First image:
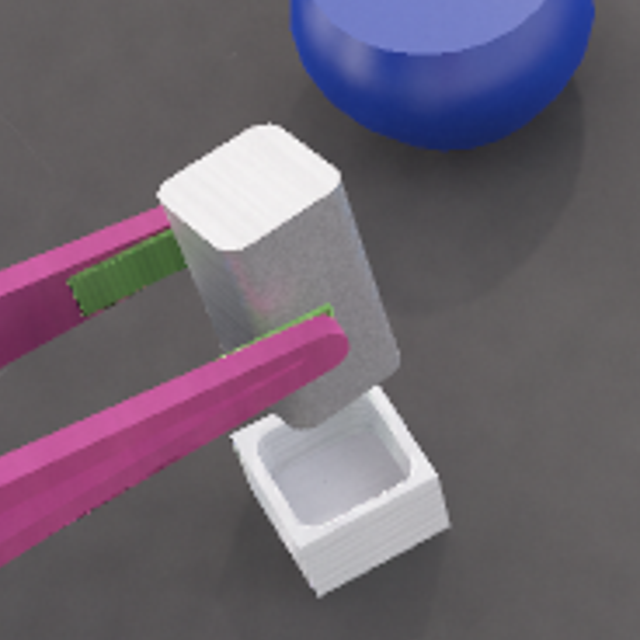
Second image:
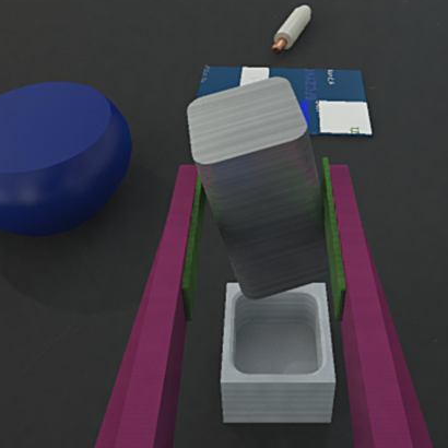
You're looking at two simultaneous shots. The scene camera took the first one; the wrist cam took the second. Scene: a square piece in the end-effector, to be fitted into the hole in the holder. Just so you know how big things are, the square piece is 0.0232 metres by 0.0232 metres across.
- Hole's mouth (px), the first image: (333,455)
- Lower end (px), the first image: (317,366)
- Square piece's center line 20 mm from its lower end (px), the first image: (286,283)
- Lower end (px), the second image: (281,250)
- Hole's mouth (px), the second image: (277,328)
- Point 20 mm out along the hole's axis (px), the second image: (278,280)
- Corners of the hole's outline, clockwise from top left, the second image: (235,290), (317,290), (324,372), (231,372)
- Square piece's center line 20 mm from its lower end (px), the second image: (265,191)
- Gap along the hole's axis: 29.0 mm
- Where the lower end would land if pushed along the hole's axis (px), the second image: (279,321)
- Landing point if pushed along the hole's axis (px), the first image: (344,453)

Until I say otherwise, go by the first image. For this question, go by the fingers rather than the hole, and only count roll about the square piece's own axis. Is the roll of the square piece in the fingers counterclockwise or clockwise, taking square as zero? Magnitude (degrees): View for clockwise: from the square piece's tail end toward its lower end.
11° counterclockwise

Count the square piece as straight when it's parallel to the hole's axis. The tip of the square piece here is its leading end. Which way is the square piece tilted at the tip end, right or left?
Right

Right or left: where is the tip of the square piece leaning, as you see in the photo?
right

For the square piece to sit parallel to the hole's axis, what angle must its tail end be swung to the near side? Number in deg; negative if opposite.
12

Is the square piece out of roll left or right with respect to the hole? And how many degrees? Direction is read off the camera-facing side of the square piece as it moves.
11° right

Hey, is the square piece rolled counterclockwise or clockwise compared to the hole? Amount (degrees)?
11° counterclockwise

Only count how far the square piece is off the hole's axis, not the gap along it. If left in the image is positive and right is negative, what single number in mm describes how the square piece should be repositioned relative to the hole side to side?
+2.2 mm

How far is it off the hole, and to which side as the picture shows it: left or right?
2.2 mm to the right

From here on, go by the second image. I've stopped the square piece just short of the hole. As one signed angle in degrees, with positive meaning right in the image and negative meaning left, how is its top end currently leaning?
-12°

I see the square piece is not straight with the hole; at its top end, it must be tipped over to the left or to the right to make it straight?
It must be tipped to the right.
